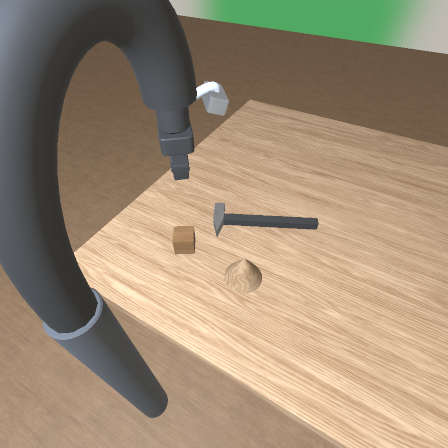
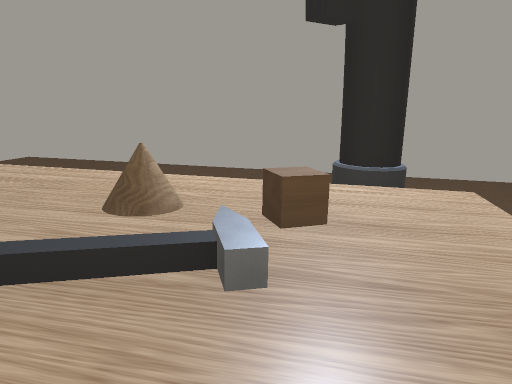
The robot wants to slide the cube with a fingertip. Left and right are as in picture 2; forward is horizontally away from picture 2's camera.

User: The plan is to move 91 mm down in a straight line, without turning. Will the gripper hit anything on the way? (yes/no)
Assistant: no
